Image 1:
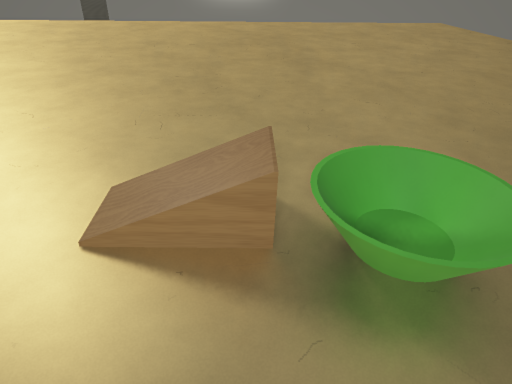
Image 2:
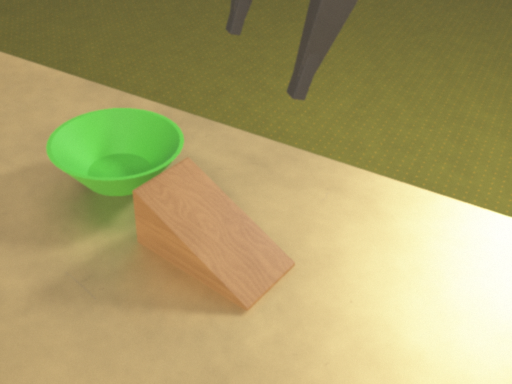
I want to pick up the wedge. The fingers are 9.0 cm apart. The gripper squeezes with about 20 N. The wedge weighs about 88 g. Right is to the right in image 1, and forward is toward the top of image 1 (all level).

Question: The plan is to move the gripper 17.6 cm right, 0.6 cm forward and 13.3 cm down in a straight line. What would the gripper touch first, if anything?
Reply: The bowl
